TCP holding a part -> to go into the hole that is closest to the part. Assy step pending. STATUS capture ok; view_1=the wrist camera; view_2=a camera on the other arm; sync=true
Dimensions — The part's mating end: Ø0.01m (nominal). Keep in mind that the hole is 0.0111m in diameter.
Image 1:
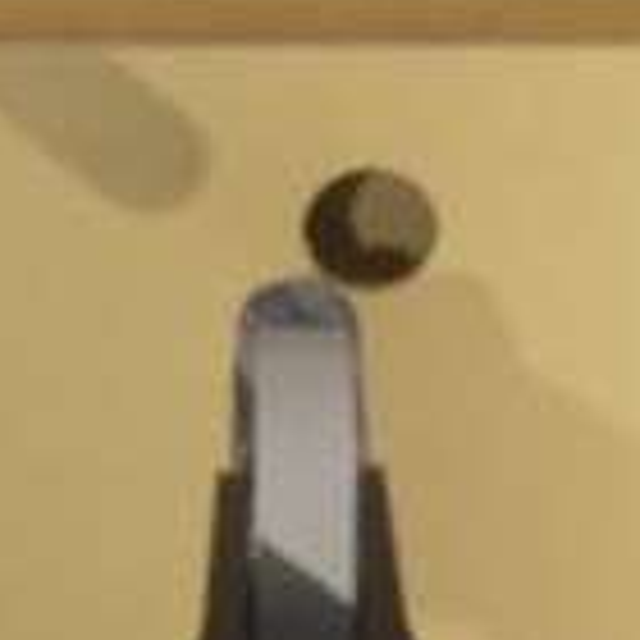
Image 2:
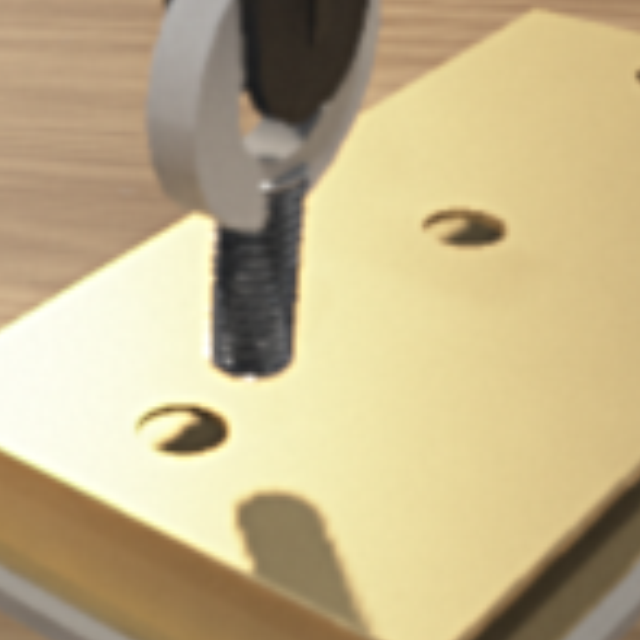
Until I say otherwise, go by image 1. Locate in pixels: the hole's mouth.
(370,230)
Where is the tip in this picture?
(296,328)
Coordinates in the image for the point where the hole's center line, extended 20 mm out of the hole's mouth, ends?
(381,345)
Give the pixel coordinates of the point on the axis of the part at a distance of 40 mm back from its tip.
(304,619)
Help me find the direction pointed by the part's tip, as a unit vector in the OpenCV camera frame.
[-0.09, -0.42, 0.90]
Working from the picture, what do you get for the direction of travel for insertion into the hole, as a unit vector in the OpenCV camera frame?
[-0.09, -0.42, 0.90]
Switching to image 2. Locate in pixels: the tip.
(250,360)
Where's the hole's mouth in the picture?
(183,429)
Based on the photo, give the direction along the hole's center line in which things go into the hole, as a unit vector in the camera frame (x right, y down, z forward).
[0.07, 0.80, 0.60]
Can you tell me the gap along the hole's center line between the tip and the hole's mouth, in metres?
0.0099 m
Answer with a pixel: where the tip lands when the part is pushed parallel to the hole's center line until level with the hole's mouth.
(245,433)
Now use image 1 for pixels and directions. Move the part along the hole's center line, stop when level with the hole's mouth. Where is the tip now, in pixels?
(295,273)
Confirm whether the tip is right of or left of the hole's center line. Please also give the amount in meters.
left, 0.0063 m
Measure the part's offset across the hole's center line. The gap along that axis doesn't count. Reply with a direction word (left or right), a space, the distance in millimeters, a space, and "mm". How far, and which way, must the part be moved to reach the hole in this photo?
right 6.3 mm
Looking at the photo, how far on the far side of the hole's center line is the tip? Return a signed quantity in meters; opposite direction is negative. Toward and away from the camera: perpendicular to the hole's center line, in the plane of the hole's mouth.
+0.0034
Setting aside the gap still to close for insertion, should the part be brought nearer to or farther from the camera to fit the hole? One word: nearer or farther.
nearer
